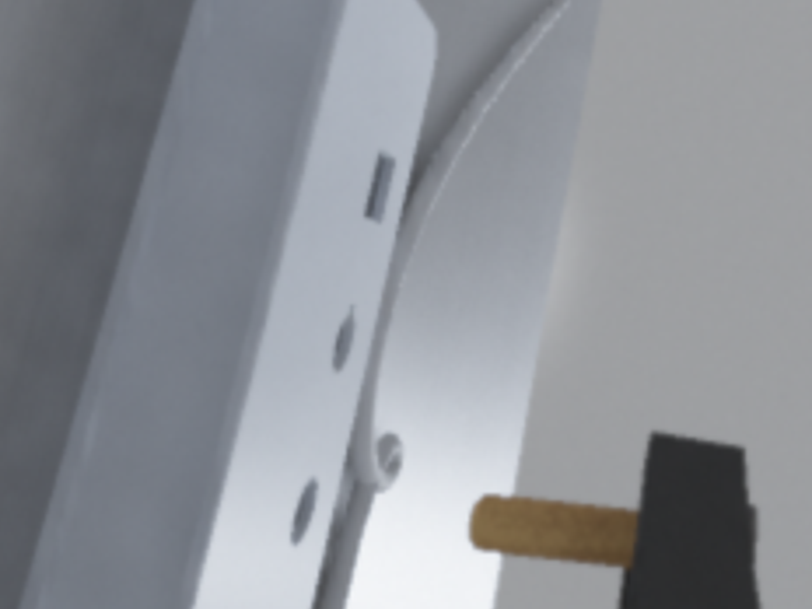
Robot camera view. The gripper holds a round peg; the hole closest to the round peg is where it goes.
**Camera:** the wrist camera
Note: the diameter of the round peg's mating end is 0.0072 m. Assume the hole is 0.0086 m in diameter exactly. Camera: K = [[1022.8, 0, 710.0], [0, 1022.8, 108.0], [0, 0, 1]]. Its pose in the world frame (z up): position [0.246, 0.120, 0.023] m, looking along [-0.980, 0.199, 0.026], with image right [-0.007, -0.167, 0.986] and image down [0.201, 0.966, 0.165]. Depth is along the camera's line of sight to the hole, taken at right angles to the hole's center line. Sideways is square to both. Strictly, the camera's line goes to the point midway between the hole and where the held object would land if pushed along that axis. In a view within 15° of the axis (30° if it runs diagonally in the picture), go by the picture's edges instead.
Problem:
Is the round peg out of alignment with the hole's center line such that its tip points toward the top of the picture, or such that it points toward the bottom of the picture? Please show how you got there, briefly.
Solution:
Tip at [471, 520]
30 mm back along its center line: [697, 546]
If it were straight, that would be at [695, 555]
The difference has a component of 9.5 px toward the top of the picture
At about 8.22 px/mm, that's 9.5 / 8.22 = 1.2 mm
Its back end leans asin(1.2 / 30) = 2° that way, so its tip points toward the bottom of the picture
=> down
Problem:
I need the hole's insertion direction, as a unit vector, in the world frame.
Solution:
[0.00, 0.00, -1.00]
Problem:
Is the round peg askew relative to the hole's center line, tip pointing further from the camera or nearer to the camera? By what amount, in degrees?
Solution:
further, 4 deg
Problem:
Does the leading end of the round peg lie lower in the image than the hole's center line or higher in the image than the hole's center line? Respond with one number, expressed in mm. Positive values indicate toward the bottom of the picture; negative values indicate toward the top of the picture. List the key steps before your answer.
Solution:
Tip at [471, 520], hole at [304, 511]
Gap along the axis ≈ 21.2 mm
Pushed straight in, it lands at [311, 495]
Its miss has a component of 16.6 px toward the top of the picture
Scale that way ≈ 8.42 px/mm
Offset = 16.6 / 8.42 = 2.0 mm
=> -2.0
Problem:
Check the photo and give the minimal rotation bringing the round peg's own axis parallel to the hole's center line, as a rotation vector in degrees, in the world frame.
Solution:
[-4, -2, 0]
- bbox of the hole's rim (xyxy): [291, 476, 317, 546]
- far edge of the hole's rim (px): [313, 512]
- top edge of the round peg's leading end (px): [475, 501]
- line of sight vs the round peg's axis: 79 deg
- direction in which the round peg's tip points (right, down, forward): [-0.99, -0.10, 0.02]
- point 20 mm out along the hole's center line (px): [457, 535]
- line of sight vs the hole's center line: 75 deg
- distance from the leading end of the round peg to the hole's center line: 2.3 mm
